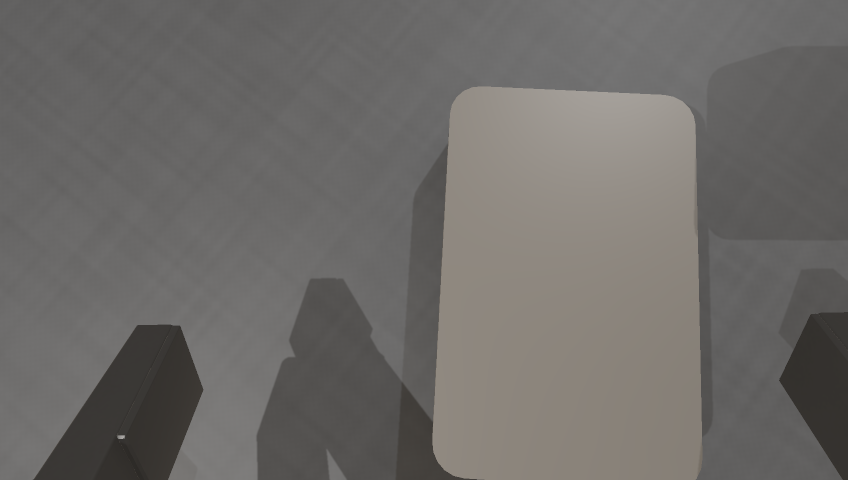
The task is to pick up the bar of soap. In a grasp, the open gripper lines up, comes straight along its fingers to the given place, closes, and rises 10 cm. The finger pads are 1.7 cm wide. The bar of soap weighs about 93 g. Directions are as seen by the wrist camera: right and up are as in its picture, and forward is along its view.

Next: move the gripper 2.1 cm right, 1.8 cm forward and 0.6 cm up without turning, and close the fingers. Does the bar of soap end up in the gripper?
Yes

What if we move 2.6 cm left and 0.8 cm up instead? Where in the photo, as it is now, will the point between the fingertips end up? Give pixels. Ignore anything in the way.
(348, 307)
